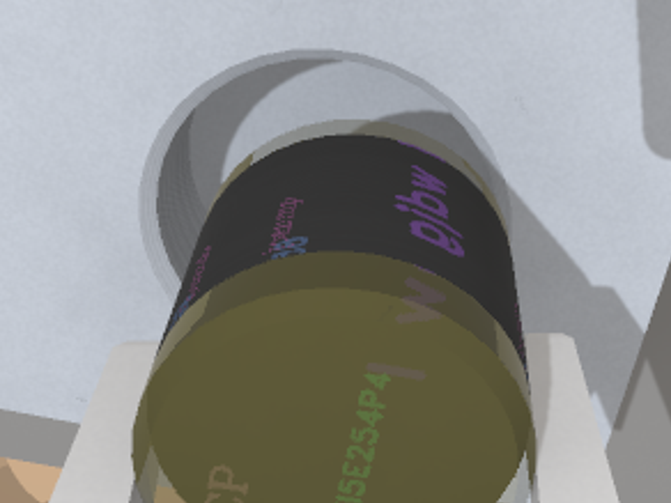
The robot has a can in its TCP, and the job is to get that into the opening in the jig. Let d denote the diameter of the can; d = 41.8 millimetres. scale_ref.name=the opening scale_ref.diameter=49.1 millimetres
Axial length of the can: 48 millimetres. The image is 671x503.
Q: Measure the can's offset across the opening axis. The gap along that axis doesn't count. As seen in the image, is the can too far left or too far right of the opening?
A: Too far right

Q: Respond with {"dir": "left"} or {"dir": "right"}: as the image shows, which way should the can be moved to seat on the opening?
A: {"dir": "left"}

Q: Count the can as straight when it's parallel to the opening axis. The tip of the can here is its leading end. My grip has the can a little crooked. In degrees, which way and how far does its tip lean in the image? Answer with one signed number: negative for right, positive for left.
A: 3°
